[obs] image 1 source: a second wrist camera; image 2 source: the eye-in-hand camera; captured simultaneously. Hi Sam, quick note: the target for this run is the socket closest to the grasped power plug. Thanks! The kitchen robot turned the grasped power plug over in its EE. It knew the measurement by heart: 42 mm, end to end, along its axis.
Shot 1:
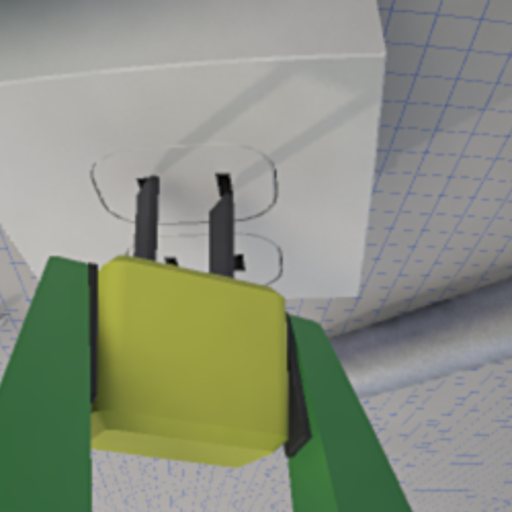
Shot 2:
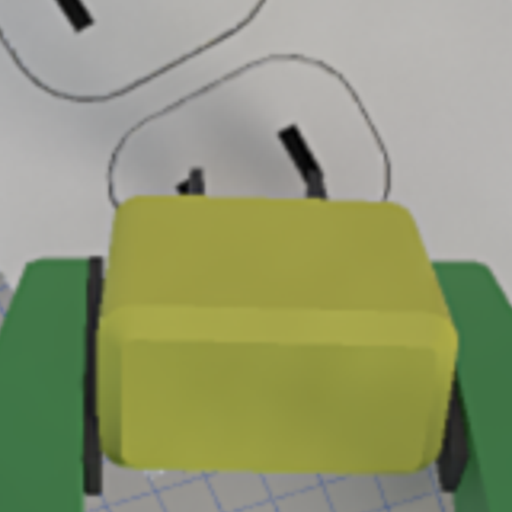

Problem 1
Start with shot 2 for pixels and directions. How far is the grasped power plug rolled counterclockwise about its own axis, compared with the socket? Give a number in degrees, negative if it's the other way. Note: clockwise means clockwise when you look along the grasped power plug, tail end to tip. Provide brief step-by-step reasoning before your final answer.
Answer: Across its tip, its midline runs from [189, 193] to [319, 196]
Matched to the socket, that would run from [197, 223] to [311, 165]
So it's rolled about 31° clockwise
Answer: -31
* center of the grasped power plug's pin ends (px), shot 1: [185, 192]
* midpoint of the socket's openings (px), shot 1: [185, 187]
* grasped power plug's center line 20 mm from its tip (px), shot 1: [182, 307]
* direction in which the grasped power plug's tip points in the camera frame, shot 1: [0.06, -0.93, 0.36]
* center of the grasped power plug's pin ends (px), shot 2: [254, 194]
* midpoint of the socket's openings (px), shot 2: [249, 181]
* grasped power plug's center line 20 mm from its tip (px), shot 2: [263, 279]
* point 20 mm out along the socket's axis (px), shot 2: [259, 263]
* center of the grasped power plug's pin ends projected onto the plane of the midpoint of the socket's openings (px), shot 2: [253, 188]
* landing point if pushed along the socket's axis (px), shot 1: [185, 184]
